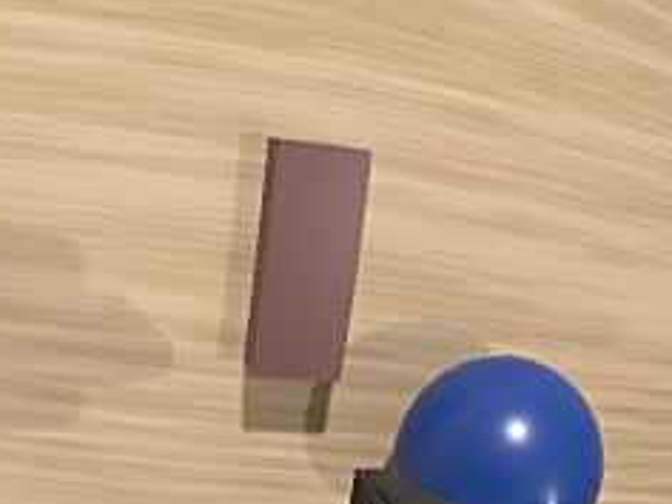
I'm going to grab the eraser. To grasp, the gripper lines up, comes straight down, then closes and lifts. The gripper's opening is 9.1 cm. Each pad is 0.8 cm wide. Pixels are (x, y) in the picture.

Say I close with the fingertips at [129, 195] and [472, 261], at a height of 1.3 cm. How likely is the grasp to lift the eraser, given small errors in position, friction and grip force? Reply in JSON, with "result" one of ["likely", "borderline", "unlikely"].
{"result": "borderline"}
